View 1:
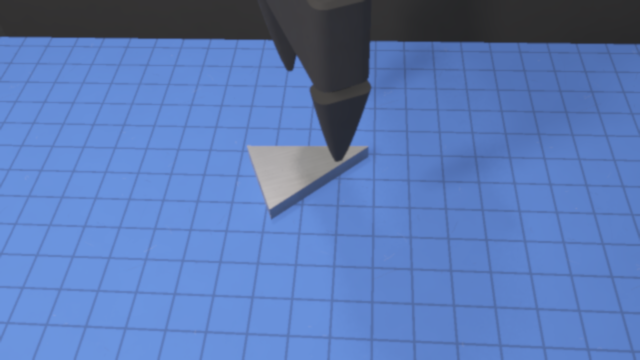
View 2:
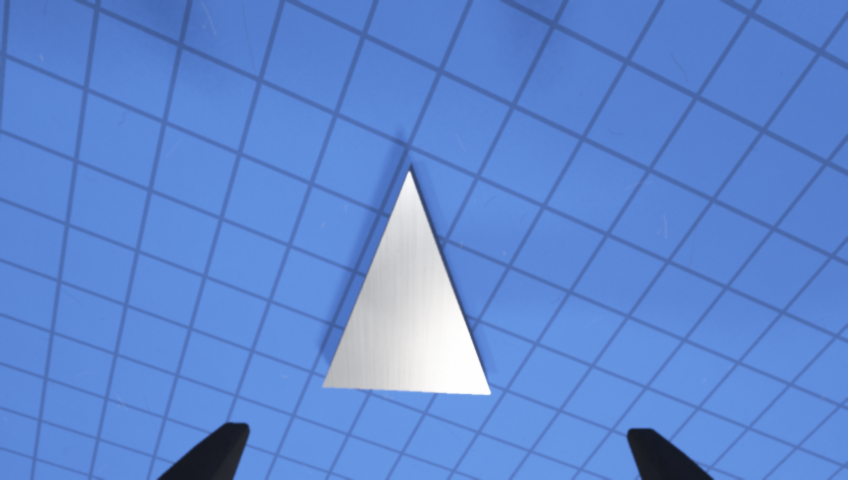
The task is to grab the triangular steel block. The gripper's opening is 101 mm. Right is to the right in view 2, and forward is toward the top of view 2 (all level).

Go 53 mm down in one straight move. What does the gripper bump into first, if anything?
Nothing
